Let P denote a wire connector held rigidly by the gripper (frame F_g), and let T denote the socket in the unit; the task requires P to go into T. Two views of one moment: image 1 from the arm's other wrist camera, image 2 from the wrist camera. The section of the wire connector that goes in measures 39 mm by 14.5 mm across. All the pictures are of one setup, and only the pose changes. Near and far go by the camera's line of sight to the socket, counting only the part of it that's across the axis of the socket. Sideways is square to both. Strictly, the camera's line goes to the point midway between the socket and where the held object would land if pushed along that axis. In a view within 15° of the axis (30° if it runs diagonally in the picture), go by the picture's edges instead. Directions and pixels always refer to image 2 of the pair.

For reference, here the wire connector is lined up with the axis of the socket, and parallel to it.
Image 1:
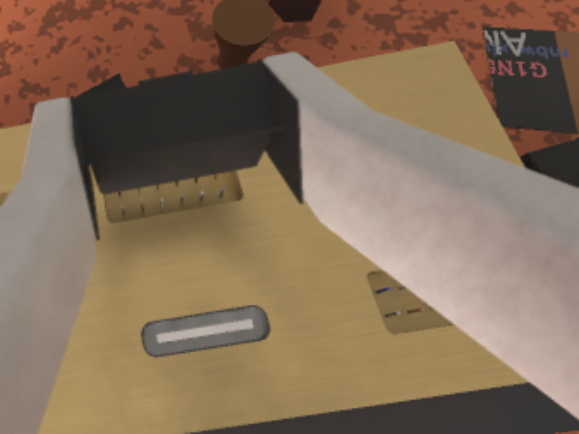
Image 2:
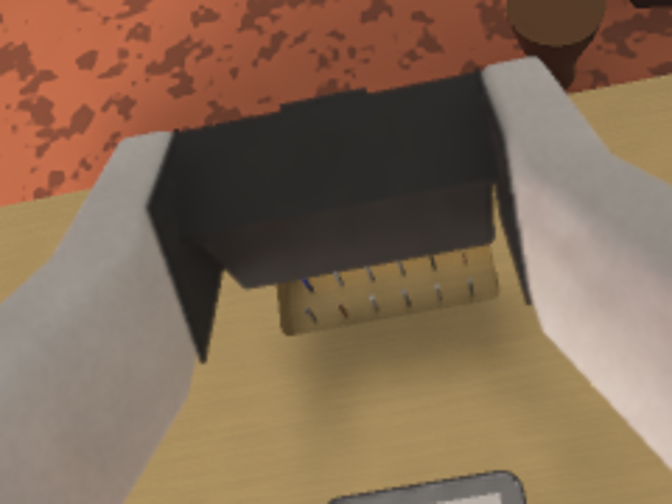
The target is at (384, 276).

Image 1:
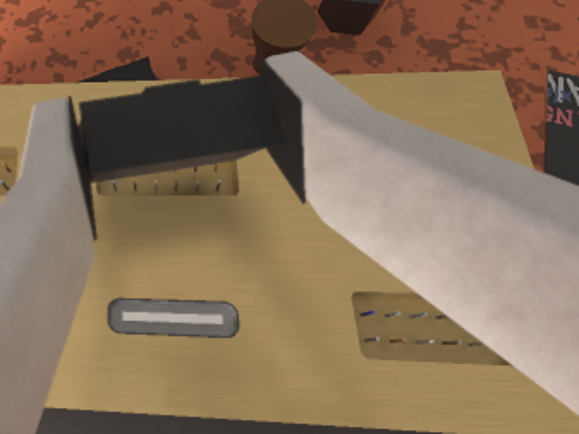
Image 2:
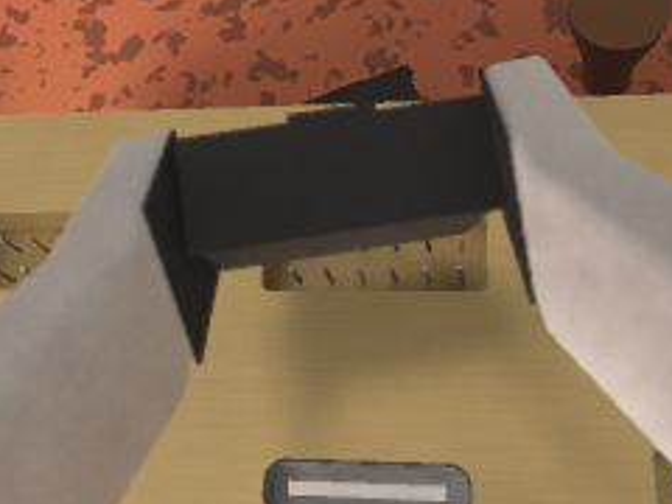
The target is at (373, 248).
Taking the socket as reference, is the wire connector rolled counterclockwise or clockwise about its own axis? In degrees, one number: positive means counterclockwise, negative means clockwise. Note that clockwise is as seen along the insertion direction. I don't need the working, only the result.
10.7
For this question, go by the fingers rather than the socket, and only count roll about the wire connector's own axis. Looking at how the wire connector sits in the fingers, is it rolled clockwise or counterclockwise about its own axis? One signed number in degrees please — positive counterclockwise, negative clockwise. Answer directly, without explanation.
-0.9
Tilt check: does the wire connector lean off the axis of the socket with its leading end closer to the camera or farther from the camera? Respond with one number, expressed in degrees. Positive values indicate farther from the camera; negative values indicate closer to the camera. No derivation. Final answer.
14.4
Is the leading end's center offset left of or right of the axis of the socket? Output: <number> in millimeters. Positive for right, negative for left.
-2.3
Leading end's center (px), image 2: (338, 206)
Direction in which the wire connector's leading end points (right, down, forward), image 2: [-0.02, 0.27, 0.96]

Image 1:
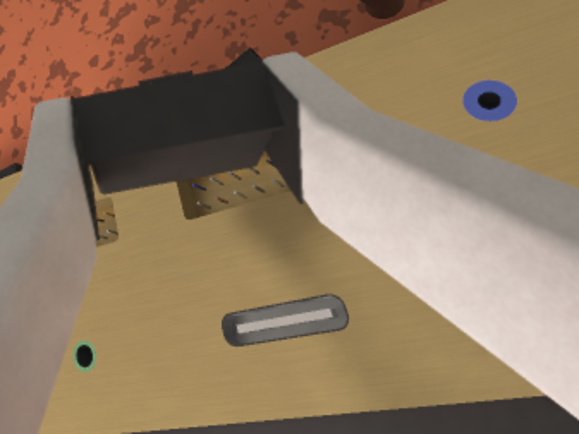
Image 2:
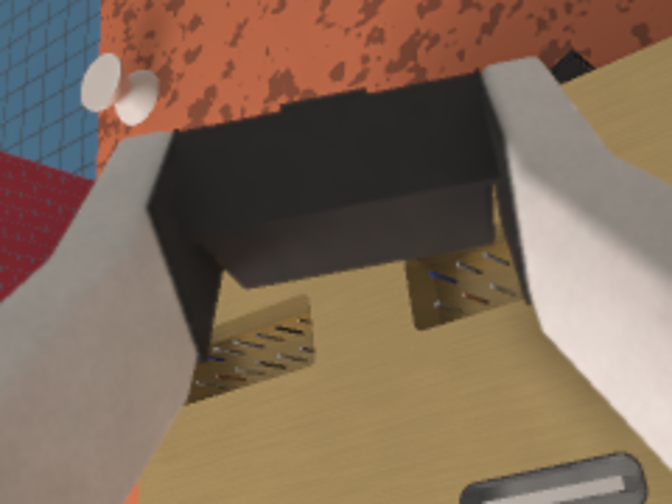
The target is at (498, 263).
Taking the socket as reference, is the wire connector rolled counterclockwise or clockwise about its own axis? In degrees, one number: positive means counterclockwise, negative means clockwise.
0.5
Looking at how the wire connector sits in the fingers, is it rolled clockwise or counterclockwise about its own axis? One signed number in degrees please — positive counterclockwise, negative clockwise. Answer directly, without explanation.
0.0
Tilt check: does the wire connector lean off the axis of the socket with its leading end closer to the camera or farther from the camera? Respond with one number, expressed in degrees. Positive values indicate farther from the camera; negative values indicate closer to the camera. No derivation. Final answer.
24.1
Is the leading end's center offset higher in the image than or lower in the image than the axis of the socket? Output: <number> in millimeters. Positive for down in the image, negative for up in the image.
1.8
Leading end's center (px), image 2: (360, 222)
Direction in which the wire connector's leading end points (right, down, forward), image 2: [0.16, 0.45, 0.88]

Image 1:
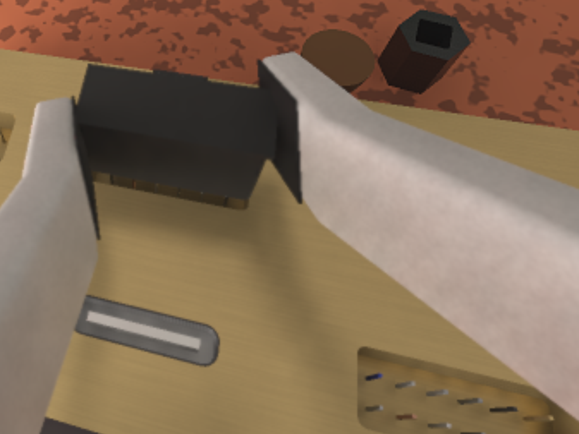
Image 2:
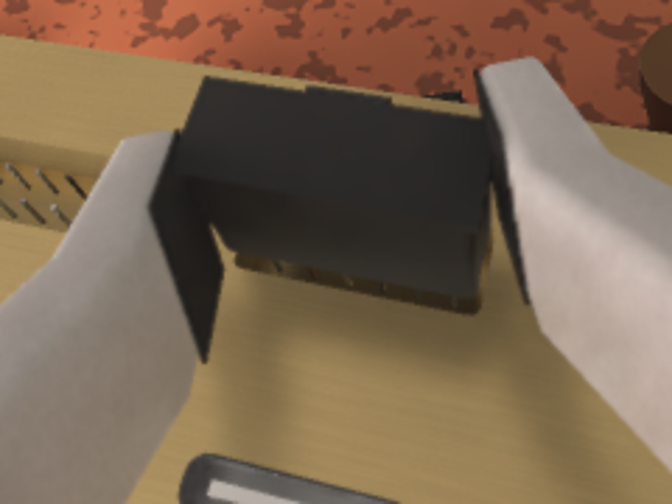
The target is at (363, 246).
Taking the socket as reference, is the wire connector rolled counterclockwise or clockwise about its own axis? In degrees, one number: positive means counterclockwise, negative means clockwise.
0.0
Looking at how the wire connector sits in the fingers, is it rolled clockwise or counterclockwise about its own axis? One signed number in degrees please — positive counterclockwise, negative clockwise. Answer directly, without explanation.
-22.0
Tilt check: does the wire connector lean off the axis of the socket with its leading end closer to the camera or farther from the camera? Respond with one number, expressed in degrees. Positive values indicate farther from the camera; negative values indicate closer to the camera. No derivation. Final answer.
0.0
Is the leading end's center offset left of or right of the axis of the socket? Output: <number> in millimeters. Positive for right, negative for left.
-0.2
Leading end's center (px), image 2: (356, 230)
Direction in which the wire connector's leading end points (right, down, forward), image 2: [0.13, 0.53, 0.84]

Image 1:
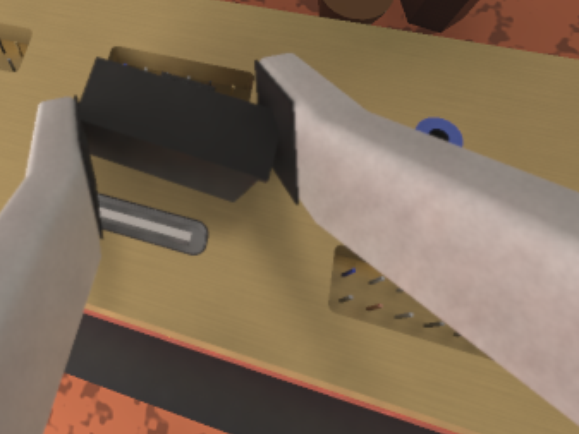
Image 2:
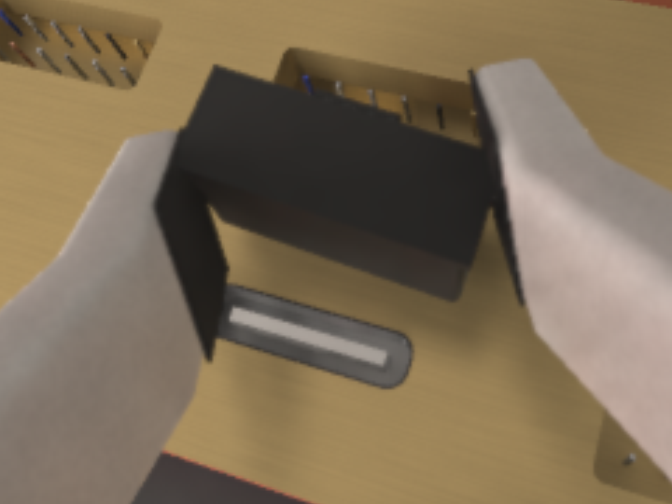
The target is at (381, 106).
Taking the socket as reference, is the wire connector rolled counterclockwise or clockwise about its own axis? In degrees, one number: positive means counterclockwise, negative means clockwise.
-2.8
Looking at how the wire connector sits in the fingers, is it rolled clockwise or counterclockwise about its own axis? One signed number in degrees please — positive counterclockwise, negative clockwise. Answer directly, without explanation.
-29.0
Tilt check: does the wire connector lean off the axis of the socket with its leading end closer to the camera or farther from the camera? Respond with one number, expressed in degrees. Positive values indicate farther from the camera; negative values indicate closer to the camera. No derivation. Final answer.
4.8
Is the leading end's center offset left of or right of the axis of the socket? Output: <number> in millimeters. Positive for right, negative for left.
-10.7
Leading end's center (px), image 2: (350, 217)
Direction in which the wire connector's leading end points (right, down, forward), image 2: [0.08, 0.39, 0.92]
